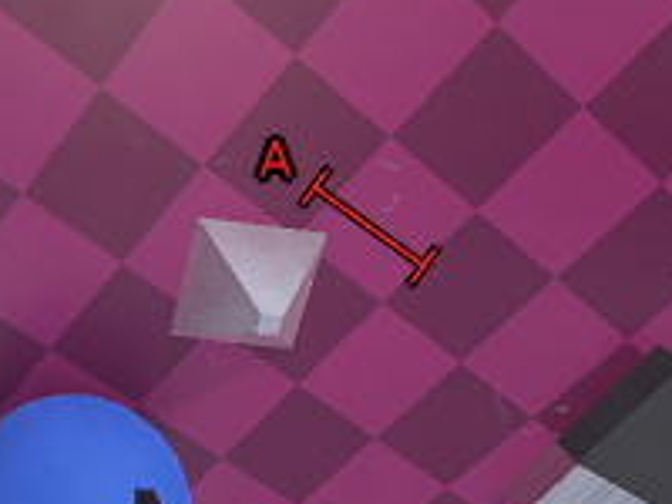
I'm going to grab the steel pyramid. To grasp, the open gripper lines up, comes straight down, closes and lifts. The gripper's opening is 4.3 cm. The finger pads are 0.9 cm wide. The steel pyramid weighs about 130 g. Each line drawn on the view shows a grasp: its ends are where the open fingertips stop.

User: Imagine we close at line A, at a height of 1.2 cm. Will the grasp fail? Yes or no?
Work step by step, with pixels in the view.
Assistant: Open fingertips: [314, 187] and [423, 265]
Way in: clear.
Between the pads: nothing. They close 1.5 cm to the side of it.
Answer: Yes
